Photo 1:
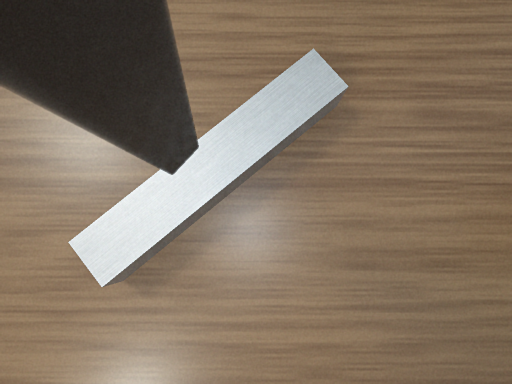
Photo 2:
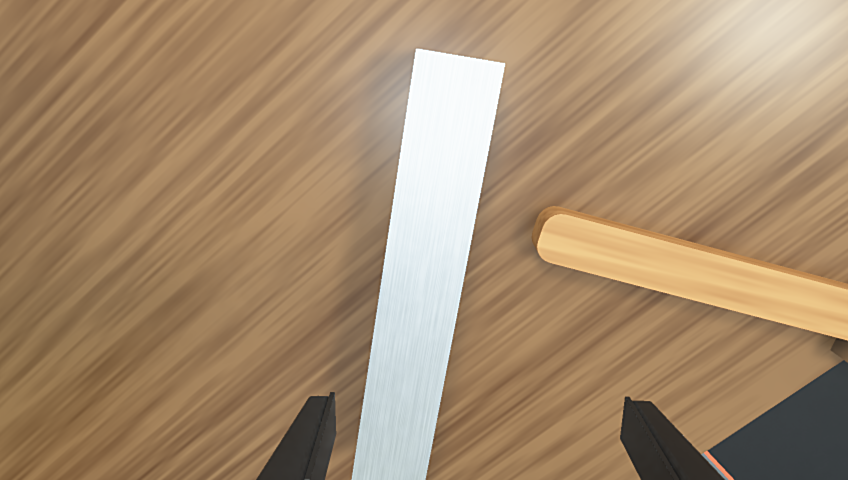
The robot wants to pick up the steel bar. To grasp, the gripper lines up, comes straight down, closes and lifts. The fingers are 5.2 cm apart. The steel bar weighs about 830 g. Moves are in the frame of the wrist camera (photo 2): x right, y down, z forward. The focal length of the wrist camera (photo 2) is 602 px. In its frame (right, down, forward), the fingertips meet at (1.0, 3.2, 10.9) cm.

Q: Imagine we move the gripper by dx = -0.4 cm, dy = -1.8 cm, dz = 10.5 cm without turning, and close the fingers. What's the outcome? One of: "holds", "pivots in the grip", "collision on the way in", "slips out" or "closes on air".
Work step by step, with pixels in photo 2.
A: Open fingertips: (367, 278) and (513, 280)
Their height above the table: 1.1 cm
Way in: clear.
The fingers overlap it by 1.5 cm from their tips.
Width at the pads: 2.7 cm
Once gripped, the pads press on it about 5° from head-on.
Weight: about 830 g
Center of mass: (420, 280), 0.0 cm horizontally from the middle of where it's gripped
The pads can hold that.
Answer: holds
